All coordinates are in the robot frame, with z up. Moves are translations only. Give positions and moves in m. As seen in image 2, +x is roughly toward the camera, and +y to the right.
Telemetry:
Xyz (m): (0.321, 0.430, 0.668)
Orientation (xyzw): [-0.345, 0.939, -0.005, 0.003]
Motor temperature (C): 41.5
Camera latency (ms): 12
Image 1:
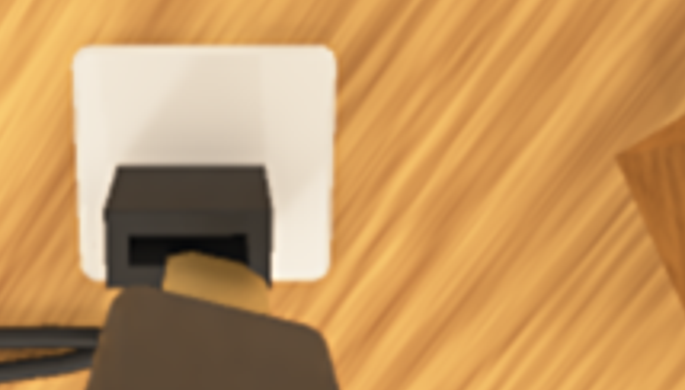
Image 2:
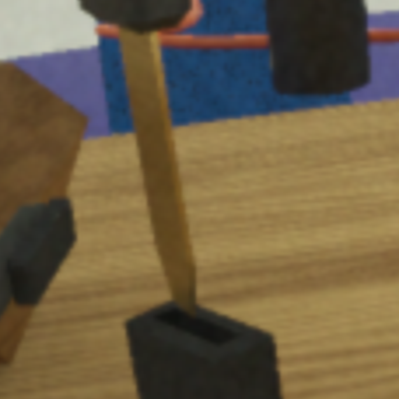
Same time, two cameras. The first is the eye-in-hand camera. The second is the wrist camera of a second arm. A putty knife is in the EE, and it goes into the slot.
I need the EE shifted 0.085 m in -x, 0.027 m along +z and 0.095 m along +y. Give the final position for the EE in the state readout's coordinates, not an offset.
(0.236, 0.525, 0.695)
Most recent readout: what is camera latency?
12 ms
